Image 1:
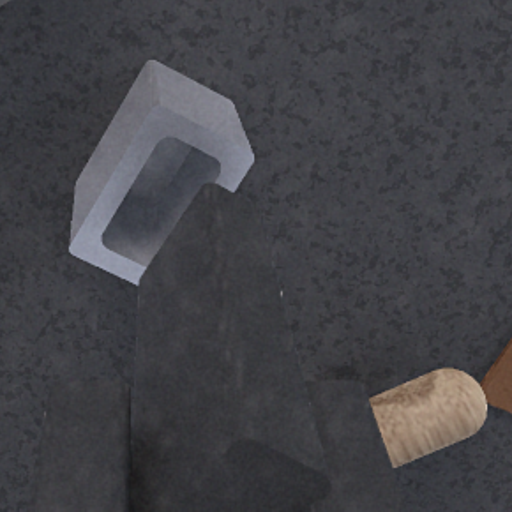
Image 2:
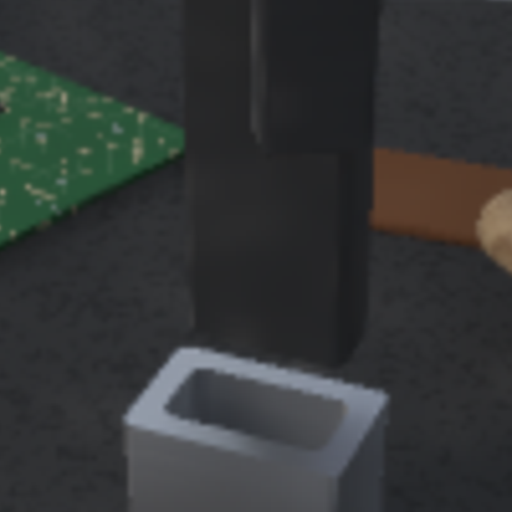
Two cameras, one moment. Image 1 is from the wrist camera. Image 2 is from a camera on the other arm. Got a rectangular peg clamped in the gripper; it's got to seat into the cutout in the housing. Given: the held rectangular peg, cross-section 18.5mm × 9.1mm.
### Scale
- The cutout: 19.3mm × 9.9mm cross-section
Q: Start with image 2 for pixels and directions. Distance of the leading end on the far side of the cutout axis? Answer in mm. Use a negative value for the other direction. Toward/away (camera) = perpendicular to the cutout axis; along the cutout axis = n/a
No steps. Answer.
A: 5.1

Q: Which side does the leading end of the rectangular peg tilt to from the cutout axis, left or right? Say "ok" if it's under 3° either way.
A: ok

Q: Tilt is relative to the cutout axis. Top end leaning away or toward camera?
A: toward

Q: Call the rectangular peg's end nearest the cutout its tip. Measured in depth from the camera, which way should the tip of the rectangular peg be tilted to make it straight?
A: Toward the camera

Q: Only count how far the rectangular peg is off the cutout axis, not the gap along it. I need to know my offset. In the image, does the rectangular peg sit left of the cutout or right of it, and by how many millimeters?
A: Right of it, 2.4 mm

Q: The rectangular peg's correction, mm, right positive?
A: -2.4 mm

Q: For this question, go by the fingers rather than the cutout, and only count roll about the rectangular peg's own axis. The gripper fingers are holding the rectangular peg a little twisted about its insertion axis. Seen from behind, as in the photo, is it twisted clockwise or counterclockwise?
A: Clockwise

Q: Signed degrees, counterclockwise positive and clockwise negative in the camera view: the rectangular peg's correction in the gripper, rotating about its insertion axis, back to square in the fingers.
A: 30.9°
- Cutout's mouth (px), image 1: (160, 204)
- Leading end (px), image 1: (199, 249)
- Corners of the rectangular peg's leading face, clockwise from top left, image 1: (207, 178), (266, 211), (192, 316), (134, 286)
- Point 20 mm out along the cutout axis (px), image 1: (169, 281)
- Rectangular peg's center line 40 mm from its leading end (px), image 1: (220, 477)
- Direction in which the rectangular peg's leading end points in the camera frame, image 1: [0.00, -0.32, 0.95]
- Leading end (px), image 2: (278, 327)
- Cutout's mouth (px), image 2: (256, 407)
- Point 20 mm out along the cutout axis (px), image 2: (255, 253)
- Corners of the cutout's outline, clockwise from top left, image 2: (195, 365), (353, 402), (322, 453), (158, 413)
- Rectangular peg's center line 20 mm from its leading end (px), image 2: (279, 173)
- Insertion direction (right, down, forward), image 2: [0.00, 0.79, 0.62]
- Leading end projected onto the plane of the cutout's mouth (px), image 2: (278, 381)
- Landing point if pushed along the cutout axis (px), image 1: (194, 223)

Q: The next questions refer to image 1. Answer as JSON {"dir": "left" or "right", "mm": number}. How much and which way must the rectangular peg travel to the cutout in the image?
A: {"dir": "left", "mm": 4.3}

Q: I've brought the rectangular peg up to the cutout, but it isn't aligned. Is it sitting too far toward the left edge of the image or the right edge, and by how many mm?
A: The right edge, 4.3 mm
